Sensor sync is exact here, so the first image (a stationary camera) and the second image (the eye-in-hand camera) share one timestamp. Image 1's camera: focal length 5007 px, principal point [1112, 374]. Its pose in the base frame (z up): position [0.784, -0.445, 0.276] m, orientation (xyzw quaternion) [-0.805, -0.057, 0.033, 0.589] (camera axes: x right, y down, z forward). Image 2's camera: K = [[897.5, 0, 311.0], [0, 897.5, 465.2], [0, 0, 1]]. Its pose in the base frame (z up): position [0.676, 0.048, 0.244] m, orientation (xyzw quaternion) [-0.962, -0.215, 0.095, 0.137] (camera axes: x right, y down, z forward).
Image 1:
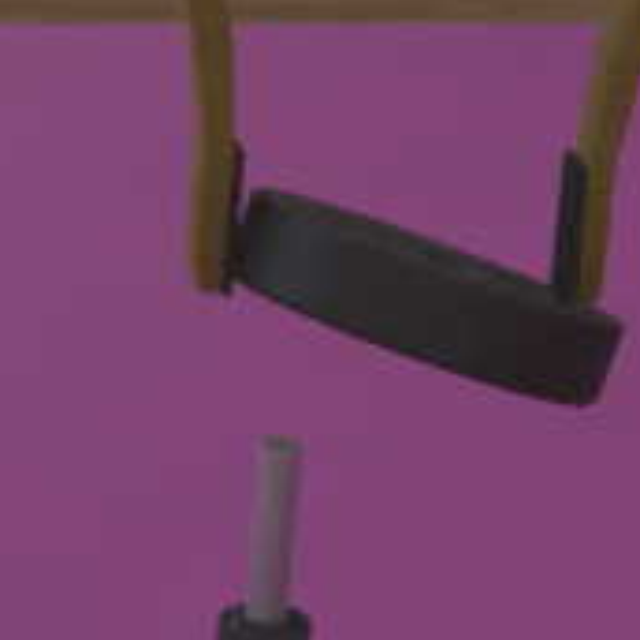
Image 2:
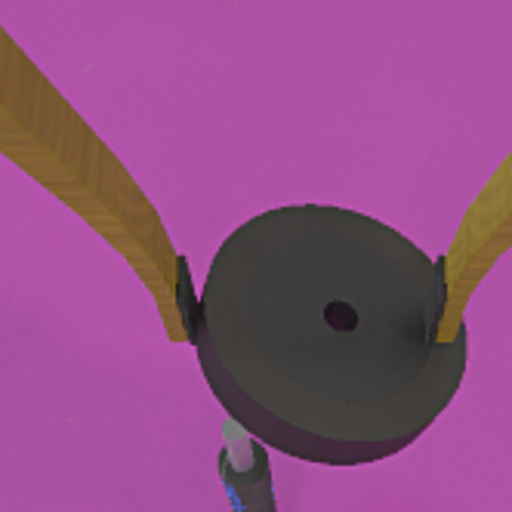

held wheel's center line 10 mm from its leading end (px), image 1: [439, 258]
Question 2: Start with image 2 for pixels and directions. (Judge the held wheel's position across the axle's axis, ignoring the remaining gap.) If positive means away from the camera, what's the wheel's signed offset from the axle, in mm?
+10.1 mm
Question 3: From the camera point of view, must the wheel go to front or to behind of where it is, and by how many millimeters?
To front, 10.1 mm
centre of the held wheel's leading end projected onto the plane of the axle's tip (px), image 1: [401, 415]
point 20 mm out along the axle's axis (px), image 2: [224, 388]
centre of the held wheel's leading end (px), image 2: [323, 347]
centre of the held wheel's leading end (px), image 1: [409, 338]
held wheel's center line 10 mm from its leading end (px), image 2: [340, 317]
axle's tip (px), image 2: [234, 428]
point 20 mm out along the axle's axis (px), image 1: [297, 277]
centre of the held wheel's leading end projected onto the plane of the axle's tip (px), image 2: [322, 368]
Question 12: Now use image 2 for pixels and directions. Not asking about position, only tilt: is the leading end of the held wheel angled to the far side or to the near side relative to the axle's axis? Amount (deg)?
6.2° to the near side
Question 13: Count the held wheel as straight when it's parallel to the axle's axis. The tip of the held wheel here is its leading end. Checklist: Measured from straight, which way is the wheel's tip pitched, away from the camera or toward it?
The tip is pitched 6.2° toward the camera.
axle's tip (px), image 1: [282, 444]
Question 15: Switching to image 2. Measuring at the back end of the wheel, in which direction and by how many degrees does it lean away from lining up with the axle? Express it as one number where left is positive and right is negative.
-17.4°
